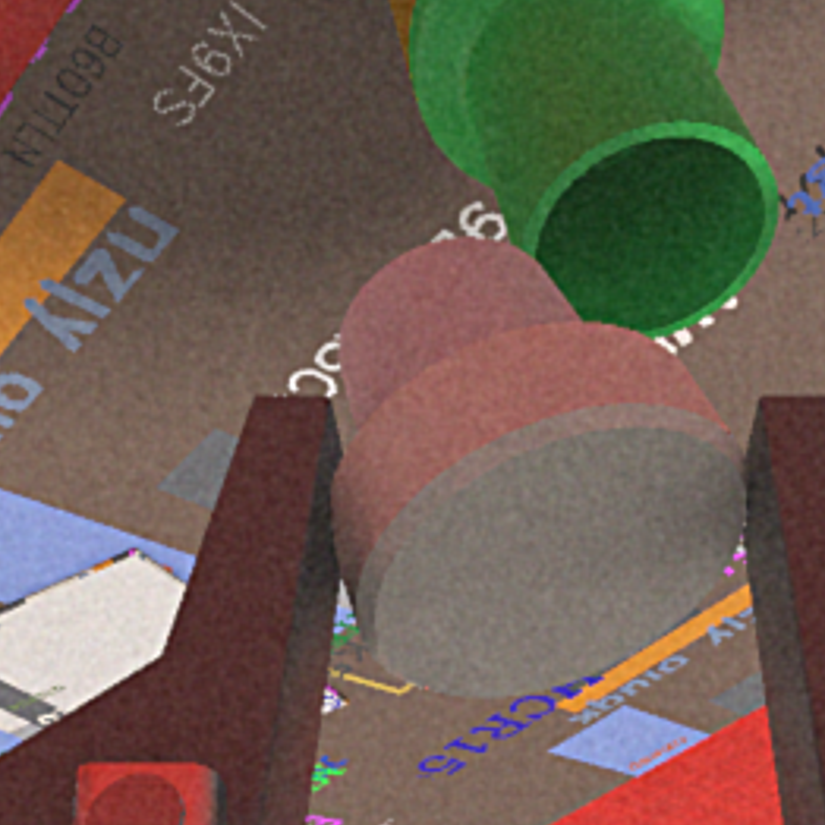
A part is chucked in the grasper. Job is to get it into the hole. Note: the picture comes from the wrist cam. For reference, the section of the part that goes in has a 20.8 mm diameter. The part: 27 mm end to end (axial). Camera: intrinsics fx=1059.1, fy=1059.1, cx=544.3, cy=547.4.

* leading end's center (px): (450, 337)
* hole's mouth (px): (650, 243)
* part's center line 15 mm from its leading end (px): (509, 457)
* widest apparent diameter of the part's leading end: 228 px
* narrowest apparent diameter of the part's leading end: 176 px
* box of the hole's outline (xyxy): [535, 137, 764, 333]
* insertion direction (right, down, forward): [-0.22, -0.79, 0.57]
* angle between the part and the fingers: 21°
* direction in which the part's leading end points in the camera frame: [-0.35, -0.72, 0.60]
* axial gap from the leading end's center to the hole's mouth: 8.3 mm
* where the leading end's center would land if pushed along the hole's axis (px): (435, 273)
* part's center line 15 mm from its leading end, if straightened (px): (484, 472)

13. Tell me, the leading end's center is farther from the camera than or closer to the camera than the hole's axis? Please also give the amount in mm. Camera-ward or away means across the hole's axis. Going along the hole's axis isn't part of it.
5.3 mm closer

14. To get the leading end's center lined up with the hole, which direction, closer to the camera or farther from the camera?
farther

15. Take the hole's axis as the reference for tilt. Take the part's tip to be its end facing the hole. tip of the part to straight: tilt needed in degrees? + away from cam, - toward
-2°

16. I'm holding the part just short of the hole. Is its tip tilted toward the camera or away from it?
Away from the camera.

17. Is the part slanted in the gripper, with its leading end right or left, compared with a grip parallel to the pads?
left

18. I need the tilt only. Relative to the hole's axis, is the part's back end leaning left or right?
right

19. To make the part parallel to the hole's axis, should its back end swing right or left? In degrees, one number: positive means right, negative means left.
-8
